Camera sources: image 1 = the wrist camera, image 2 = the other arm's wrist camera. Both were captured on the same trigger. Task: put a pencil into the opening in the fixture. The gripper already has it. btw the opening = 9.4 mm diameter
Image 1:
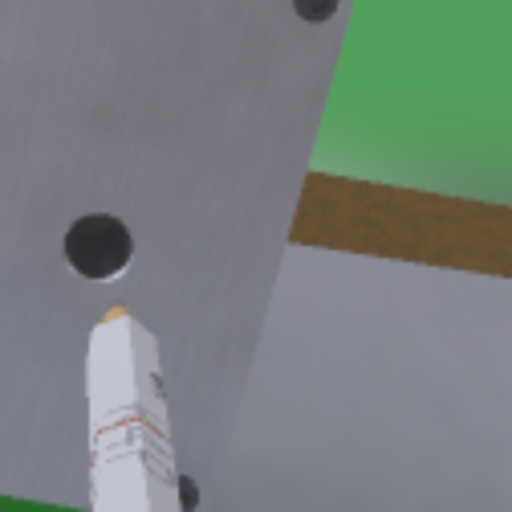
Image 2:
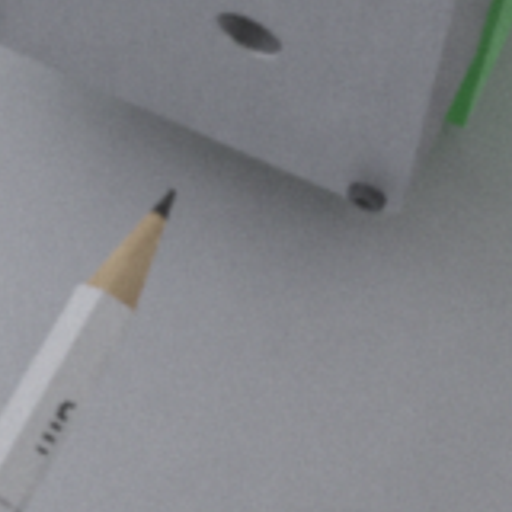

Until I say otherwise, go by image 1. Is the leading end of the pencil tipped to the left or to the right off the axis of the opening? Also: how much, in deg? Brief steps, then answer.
Leading end at x=116, y=304
50 mm back along its center line: x=131, y=458
If it were straight, that would be at x=154, y=464
The difference has a component of 21.3 px to the left
At about 9.92 px/mm, that's 21.3 / 9.92 = 2.1 mm
Its tail end leans asin(2.1 / 50) = 2° that way, so its leading end points to the right
=> right, 2°

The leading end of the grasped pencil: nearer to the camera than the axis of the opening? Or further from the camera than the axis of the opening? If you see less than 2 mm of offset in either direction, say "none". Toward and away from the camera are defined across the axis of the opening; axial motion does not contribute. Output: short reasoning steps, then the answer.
Image 1: leading end at x=116, y=304, opening at x=98, y=247
Image 2: leading end at x=173, y=190, opening at x=247, y=35
Let g be the gap along the axis, d the offset away from image 1's camera, and s the offset to the right in image 1
s ≈ 0.7 mm
In image 1 it looks 7.5 mm out along the axis: 0.3 g + 0.96 d = 7.5
In image 2 it looks 21.8 mm out along the axis: 0.91 g + 0.32 d - 0.26 s = 21.8
Solving: g = 24.1 mm, d = 0.3 mm
=> none

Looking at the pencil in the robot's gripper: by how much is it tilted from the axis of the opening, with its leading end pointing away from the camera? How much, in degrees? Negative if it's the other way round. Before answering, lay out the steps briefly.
Leading end at x=116, y=304
50 mm back along its center line: x=131, y=458
If it were straight, that would be at x=154, y=464
The difference has a component of 10.6 px nearer to the camera
At about 9.09 px/mm, that's 10.6 / 9.09 = 1.2 mm
Its tail end leans asin(1.2 / 50) = 1° that way, so its leading end points further from the camera
=> 1
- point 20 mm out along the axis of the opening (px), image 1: x=108, y=293
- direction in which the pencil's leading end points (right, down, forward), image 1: [-0.03, -0.40, 0.92]
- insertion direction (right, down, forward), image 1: [-0.08, -0.41, 0.91]
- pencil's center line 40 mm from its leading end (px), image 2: x=15, y=459
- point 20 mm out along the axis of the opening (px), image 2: x=181, y=162
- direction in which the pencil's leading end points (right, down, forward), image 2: [0.47, -0.85, 0.26]
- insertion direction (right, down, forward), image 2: [0.42, -0.87, 0.26]
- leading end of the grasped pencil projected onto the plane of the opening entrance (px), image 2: x=253, y=38
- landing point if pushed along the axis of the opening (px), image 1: x=103, y=249
